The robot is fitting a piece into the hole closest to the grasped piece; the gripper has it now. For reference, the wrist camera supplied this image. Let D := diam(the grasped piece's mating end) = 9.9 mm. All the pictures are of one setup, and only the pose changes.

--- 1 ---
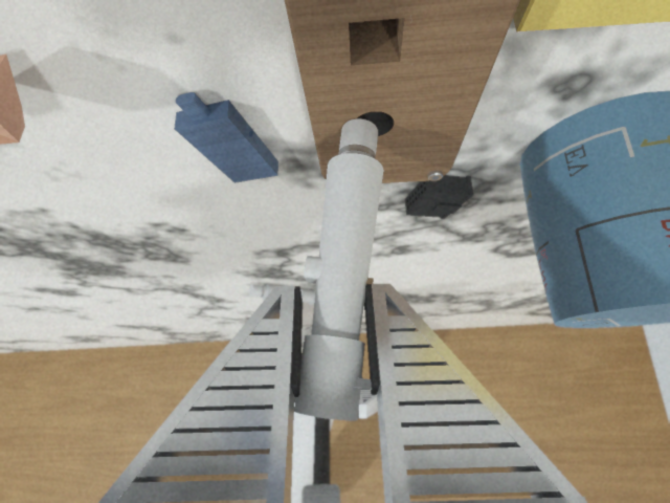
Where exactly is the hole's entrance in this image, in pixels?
[373, 124]
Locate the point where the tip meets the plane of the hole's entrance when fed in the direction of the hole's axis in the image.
[360, 127]
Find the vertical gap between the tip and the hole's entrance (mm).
1

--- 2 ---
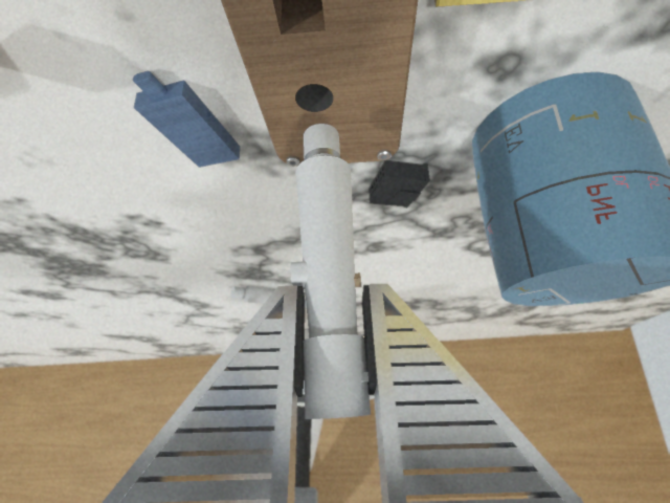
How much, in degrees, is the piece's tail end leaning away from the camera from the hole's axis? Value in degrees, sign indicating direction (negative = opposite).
0
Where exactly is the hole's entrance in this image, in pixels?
[314, 98]
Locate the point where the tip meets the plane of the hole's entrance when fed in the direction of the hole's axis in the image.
[320, 99]
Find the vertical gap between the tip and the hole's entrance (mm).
13
